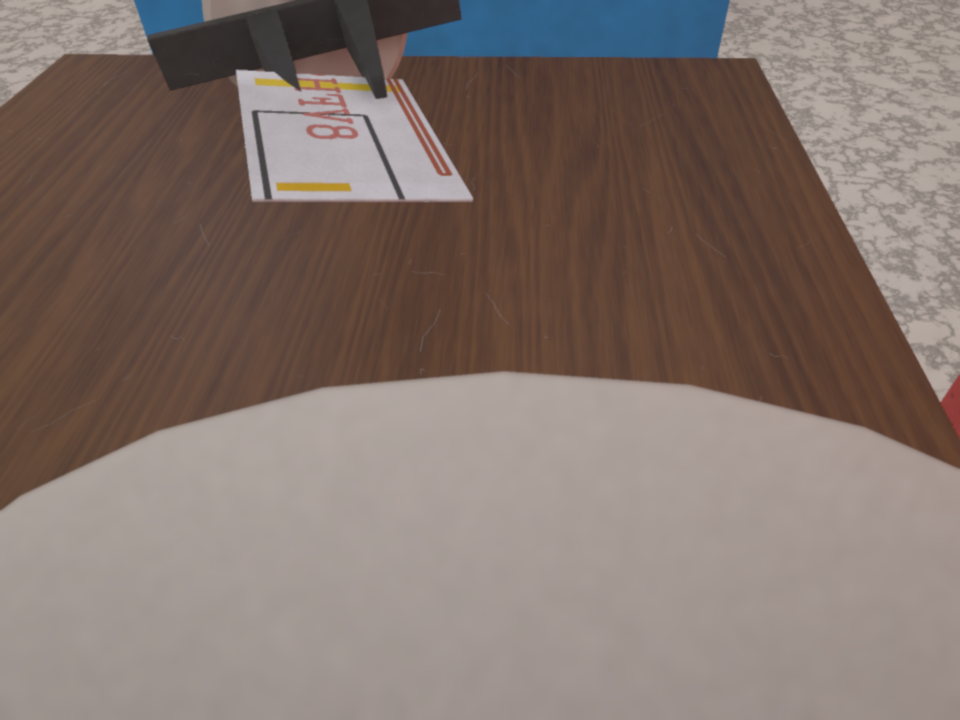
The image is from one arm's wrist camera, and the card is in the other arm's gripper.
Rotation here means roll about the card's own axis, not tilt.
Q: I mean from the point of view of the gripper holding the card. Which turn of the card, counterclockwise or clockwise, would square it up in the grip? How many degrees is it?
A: 17° clockwise
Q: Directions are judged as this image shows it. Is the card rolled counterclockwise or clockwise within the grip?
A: Clockwise
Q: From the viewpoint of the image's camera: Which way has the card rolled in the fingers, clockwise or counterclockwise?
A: Clockwise
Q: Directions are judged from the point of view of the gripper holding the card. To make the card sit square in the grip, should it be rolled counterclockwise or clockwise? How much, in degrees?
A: 17° clockwise
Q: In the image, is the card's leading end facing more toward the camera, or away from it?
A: Toward
